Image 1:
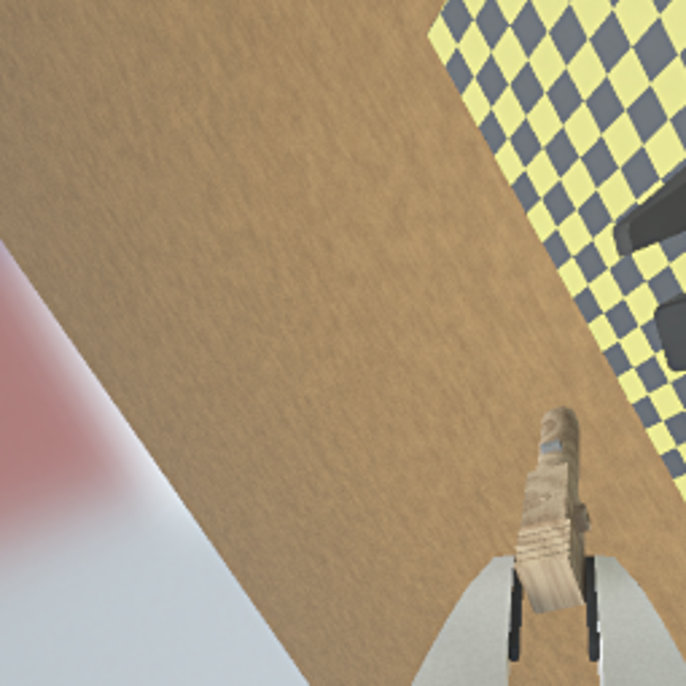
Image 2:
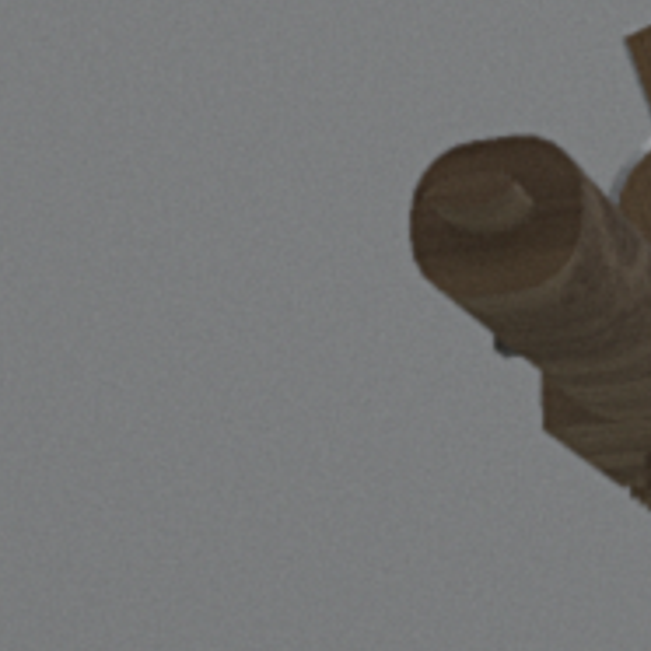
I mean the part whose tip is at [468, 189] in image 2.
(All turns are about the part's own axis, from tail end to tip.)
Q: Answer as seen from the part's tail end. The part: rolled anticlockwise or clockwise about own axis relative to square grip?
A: anticlockwise
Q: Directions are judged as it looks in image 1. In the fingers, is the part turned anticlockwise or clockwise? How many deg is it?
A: 17 degrees anticlockwise
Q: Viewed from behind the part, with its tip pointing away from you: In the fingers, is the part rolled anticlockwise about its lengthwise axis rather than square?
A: yes
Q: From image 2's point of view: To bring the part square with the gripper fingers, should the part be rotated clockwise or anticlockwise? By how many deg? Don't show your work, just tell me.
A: 17 degrees anticlockwise
